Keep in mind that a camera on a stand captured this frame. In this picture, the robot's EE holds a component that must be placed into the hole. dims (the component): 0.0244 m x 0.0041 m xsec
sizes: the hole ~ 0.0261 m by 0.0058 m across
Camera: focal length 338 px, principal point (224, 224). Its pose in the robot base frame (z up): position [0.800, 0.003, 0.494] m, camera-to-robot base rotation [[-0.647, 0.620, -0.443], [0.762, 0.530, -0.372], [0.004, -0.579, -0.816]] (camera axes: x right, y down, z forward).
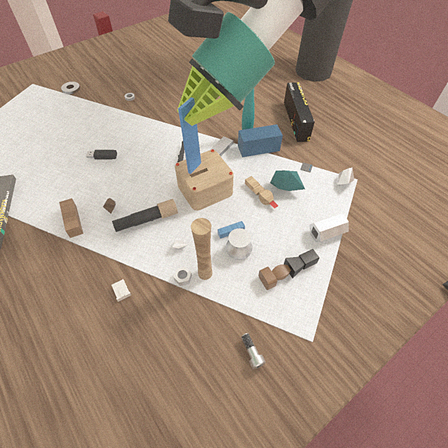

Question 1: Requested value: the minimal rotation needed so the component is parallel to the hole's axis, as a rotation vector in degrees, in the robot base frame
[-3, 0, 0]

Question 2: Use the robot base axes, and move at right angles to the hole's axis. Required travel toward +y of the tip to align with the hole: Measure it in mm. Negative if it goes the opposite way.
1.5

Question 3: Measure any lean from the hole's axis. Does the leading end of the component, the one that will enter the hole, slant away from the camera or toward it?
toward

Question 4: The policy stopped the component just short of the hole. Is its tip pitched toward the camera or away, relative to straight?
Its tip is pitched toward the camera.

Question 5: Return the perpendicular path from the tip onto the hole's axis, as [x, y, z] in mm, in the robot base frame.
[-5.6, 1.5, 0.0]

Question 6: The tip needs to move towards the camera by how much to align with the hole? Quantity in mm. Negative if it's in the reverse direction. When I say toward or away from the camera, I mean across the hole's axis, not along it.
-2.8

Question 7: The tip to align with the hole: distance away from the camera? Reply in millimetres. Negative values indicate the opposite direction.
2.8

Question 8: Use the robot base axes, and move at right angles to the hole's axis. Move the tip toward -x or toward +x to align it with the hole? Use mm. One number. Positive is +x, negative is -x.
-5.6

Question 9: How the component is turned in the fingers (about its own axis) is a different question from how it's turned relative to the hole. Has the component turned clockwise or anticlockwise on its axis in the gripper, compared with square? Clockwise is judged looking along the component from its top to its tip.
anticlockwise

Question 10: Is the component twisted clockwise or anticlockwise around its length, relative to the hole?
anticlockwise

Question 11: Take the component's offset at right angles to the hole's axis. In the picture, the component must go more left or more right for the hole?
More right

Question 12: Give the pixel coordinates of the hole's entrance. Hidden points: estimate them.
(199, 172)

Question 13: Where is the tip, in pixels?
(194, 168)

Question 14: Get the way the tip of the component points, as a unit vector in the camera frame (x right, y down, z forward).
[0.03, 0.61, 0.79]

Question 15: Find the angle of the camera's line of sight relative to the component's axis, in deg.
47

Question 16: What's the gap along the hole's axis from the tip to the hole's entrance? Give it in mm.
11.7 mm

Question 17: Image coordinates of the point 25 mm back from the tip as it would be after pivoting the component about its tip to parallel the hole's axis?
(193, 154)
